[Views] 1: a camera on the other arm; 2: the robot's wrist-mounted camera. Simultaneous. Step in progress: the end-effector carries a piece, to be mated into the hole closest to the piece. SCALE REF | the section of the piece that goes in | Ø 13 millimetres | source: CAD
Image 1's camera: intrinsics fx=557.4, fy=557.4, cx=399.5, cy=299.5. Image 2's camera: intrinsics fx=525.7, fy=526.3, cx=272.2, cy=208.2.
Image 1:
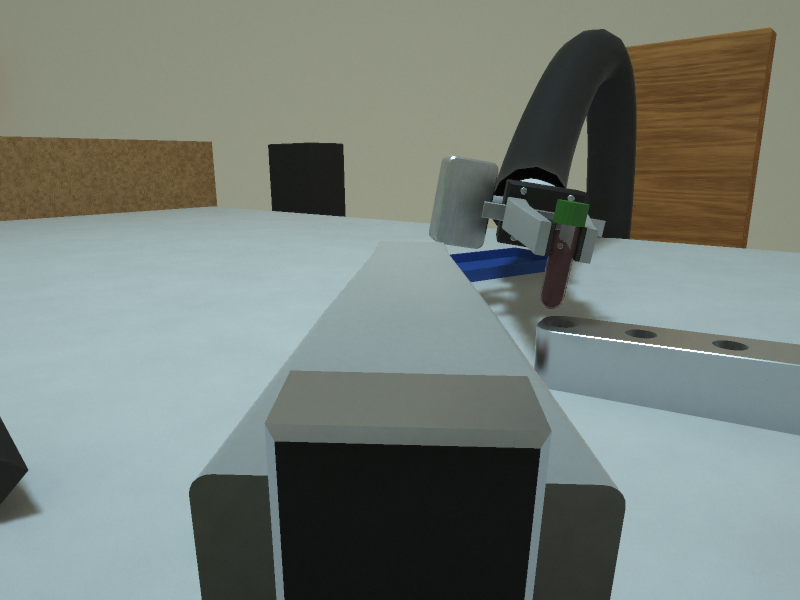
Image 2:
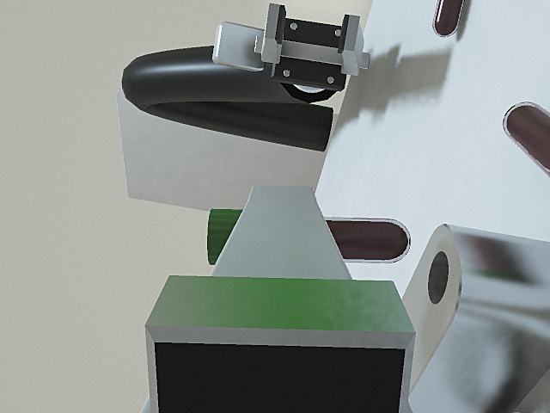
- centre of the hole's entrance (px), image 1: (562, 323)
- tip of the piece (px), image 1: (549, 308)
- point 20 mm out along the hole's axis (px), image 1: (564, 288)
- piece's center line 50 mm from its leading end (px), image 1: (570, 216)
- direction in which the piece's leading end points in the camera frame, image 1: [-0.15, 0.95, 0.26]
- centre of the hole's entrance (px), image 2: (437, 277)
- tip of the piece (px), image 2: (410, 241)
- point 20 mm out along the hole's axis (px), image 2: (369, 265)
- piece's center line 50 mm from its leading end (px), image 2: (236, 237)
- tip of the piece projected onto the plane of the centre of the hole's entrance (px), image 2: (441, 247)
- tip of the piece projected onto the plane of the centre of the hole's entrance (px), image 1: (548, 325)
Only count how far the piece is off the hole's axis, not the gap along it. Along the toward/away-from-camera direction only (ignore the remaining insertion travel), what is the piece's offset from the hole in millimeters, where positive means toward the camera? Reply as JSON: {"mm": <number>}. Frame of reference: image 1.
{"mm": 4.6}
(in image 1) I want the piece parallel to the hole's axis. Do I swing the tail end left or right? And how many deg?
left, 9°
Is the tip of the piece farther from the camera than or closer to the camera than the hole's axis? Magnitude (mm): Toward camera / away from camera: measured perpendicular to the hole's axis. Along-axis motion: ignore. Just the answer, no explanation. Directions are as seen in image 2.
farther, 0.5 mm
